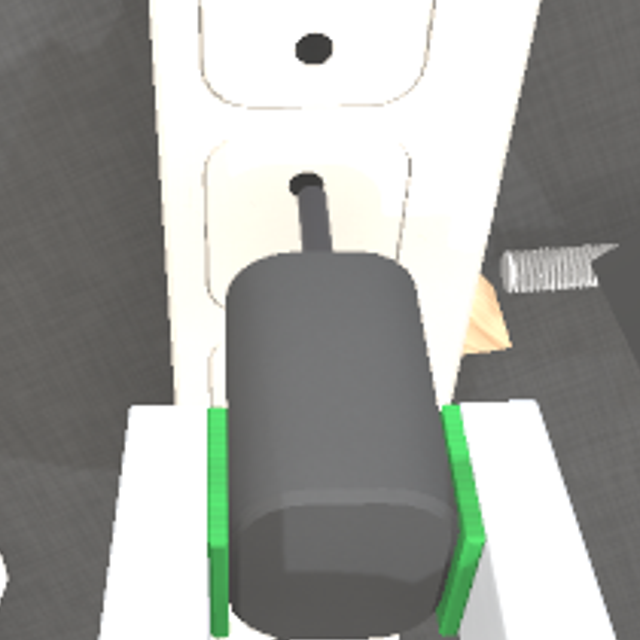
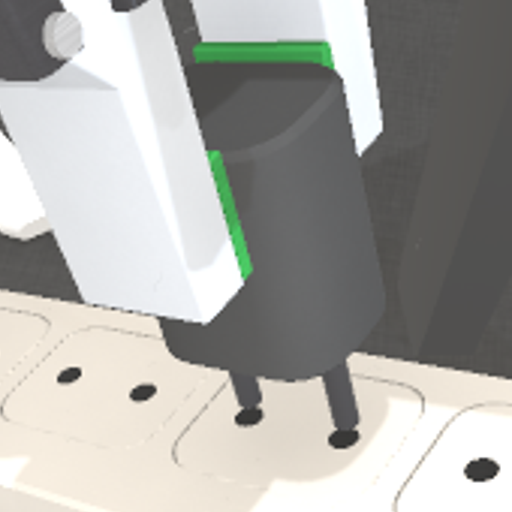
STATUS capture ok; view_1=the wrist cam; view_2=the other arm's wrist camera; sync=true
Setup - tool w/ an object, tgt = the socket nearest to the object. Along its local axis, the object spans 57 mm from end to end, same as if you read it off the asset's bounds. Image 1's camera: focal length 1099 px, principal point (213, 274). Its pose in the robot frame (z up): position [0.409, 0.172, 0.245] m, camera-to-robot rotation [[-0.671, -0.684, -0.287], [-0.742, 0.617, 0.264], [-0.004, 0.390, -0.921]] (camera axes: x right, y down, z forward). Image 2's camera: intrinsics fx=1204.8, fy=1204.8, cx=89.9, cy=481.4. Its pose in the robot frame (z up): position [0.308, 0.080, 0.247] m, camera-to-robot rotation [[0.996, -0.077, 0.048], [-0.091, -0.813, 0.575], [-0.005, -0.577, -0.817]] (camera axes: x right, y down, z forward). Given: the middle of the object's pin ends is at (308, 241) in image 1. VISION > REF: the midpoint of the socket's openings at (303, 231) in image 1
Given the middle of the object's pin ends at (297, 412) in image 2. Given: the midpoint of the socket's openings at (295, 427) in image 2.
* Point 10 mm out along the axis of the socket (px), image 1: (307, 276)
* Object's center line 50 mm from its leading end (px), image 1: (335, 524)
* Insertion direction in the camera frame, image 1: [0.00, -0.71, 0.70]
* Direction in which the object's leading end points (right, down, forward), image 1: [0.00, -0.71, 0.70]
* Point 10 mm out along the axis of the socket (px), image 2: (282, 382)
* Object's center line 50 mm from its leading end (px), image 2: (226, 149)
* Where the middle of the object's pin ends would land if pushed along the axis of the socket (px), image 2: (302, 431)
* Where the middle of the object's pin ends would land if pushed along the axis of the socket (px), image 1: (307, 223)

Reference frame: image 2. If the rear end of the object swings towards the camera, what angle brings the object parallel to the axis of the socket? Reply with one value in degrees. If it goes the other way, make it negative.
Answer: 0

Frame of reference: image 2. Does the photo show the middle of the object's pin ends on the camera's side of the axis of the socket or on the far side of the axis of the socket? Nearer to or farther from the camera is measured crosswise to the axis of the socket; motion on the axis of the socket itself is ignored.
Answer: Camera's side

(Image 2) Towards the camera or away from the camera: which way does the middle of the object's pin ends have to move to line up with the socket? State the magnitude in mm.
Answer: Away, 1.5 mm
